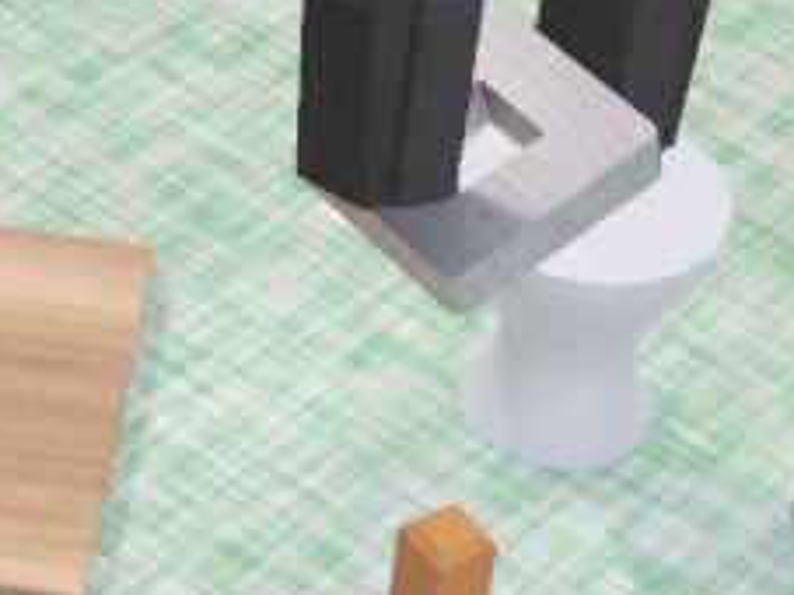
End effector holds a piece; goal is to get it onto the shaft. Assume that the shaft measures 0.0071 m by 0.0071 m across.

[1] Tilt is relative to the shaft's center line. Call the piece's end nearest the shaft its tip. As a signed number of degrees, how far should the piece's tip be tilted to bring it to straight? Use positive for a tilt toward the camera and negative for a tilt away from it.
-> +11°
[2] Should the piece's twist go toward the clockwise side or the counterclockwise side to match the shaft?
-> clockwise
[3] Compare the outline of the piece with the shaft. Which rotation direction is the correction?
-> Clockwise
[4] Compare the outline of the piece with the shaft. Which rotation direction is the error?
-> Counterclockwise
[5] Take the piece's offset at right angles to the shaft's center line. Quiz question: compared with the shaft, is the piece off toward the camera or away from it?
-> Away from it
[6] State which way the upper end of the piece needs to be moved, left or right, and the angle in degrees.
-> Right, 14 degrees
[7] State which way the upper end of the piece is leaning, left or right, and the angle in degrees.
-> Left, 14 degrees
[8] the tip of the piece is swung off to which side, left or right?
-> right
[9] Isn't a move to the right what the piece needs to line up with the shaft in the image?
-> Yes
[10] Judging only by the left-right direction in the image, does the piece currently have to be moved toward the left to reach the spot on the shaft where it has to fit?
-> No
